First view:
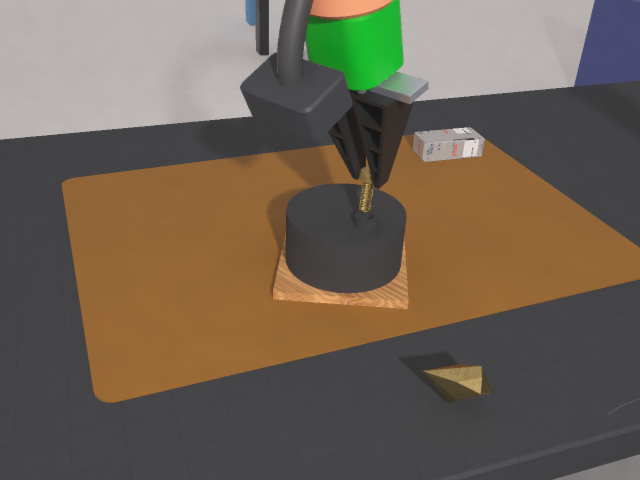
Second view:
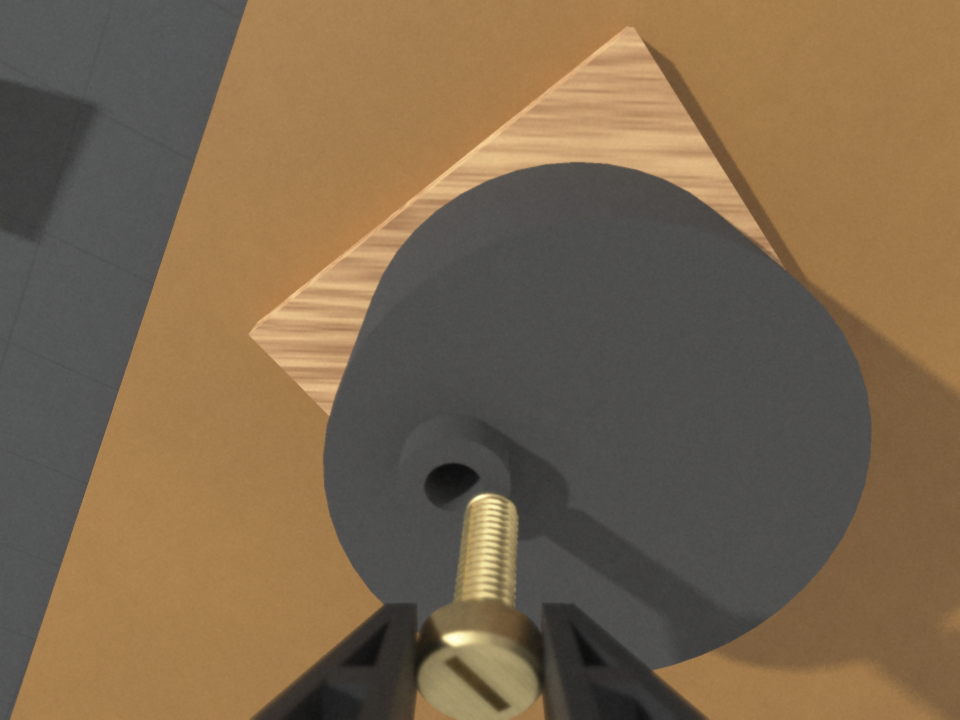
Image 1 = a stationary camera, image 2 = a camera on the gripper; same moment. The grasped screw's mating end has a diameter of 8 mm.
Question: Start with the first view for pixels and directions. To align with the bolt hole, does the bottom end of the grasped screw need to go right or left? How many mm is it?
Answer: 2.6 mm right

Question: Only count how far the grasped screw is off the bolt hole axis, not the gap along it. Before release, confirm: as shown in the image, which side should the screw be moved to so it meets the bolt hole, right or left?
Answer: Right

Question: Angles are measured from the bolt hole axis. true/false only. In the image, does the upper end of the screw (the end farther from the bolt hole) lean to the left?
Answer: false

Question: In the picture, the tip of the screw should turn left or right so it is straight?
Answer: right

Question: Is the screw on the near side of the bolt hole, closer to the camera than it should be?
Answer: No
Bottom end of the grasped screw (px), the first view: (364, 209)
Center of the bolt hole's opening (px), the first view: (367, 215)
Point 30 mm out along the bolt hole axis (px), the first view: (370, 177)
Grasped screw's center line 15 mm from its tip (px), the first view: (367, 190)
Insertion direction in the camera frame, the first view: [-0.04, 0.85, 0.53]
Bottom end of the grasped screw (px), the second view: (491, 512)
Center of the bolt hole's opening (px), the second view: (453, 487)
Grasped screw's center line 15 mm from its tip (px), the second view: (485, 588)
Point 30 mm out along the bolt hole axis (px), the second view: (444, 643)
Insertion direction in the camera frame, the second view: [0.00, -0.43, 0.90]
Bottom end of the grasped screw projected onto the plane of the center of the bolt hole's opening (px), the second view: (491, 505)
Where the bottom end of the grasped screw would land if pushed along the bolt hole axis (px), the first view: (364, 211)

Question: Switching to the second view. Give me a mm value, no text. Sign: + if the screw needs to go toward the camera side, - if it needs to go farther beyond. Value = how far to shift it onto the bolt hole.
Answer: 3.3

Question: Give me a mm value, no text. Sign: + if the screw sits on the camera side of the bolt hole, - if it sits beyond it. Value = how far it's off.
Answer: -3.3
